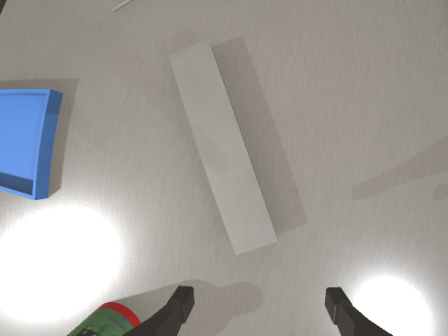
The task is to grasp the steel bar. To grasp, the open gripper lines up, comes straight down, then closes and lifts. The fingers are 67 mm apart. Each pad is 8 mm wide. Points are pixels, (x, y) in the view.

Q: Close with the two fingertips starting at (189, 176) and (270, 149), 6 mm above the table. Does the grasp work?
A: Yes.
